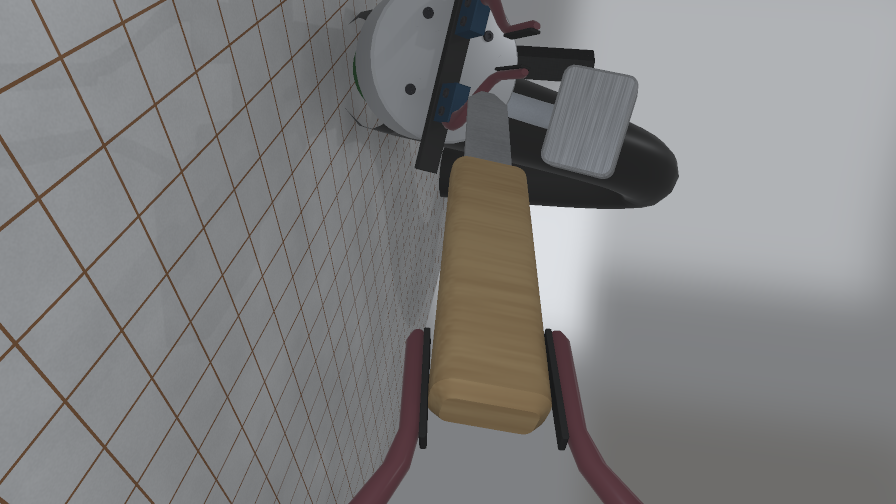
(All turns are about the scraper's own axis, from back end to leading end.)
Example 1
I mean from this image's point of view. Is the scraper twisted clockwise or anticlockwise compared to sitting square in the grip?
clockwise

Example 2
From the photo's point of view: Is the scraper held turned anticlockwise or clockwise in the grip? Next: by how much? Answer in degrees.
clockwise, 12 degrees

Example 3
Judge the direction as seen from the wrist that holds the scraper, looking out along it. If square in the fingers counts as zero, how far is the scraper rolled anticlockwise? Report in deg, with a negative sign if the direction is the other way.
-12
